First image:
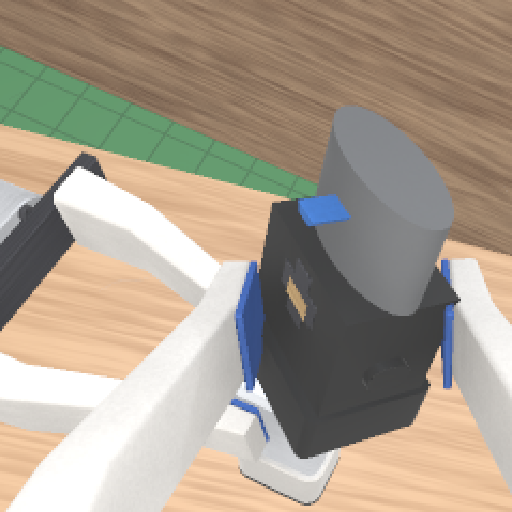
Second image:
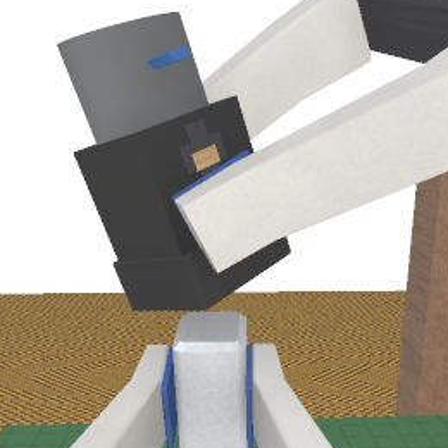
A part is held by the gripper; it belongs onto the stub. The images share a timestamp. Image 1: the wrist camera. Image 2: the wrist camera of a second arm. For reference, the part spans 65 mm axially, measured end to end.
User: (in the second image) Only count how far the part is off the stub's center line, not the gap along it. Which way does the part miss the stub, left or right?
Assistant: right
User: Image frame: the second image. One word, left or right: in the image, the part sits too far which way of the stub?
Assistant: right
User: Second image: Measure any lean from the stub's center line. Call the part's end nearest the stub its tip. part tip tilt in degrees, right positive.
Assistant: 17
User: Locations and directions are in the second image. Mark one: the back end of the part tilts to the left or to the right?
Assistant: left
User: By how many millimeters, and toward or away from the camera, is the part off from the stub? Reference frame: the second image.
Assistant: 9.2 mm away from the camera.
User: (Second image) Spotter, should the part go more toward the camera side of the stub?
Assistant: Yes
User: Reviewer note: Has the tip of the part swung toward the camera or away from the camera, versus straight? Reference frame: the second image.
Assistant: The tip has swung 2° toward the camera.
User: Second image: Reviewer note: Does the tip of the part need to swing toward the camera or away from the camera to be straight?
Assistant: The tip needs to swing 2° away from the camera.
